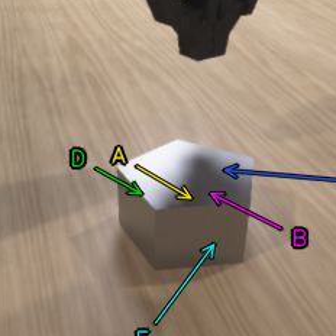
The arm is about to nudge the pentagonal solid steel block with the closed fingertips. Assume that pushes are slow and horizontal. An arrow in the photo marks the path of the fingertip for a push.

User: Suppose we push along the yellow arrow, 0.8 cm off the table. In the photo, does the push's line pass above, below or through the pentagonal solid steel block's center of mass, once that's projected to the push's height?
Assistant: Above it

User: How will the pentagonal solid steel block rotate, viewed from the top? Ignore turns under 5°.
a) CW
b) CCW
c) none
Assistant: a
